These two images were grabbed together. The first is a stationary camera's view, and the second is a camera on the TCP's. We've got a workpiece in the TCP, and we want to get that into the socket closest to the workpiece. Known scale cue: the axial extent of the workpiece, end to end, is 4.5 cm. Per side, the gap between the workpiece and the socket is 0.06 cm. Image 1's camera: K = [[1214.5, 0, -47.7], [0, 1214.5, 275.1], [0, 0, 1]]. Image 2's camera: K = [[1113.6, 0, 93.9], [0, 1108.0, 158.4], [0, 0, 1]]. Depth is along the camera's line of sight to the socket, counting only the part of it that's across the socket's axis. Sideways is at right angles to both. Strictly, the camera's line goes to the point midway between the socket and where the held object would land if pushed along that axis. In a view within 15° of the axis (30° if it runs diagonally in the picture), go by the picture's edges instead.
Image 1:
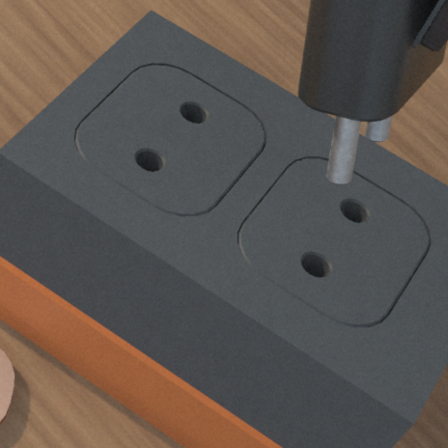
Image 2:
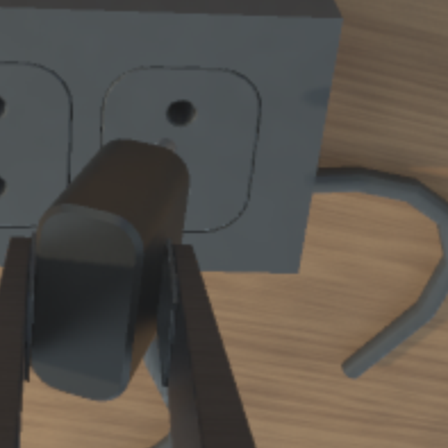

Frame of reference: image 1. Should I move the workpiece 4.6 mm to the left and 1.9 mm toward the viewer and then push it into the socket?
Not yet. That move goes the wrong way. Tilt the workpiece's tail end 20° to the right and 8° toward the viewer, pivoting on its tip. Move the workpiece 4.6 mm to the right and 1.9 mm toward the viewer. Then push it straight in.
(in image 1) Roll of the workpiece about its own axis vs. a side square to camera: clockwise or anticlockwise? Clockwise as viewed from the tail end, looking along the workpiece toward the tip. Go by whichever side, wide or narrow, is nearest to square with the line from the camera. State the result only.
Clockwise
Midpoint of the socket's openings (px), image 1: (336, 237)
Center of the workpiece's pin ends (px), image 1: (357, 158)
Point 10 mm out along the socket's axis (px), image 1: (358, 203)
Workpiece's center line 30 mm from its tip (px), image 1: (384, 5)
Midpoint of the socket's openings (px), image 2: (177, 153)
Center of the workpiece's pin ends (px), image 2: (161, 192)
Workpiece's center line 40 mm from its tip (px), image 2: (92, 293)
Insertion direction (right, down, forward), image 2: [-0.01, -0.53, 0.85]
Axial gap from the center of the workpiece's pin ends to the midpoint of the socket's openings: 17.5 mm
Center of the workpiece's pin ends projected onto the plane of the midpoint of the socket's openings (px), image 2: (155, 145)
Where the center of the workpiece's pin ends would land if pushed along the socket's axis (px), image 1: (319, 219)
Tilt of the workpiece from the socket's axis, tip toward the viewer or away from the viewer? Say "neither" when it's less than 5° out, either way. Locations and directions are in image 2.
Away
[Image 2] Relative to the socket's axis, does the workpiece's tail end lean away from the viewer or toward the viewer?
Toward
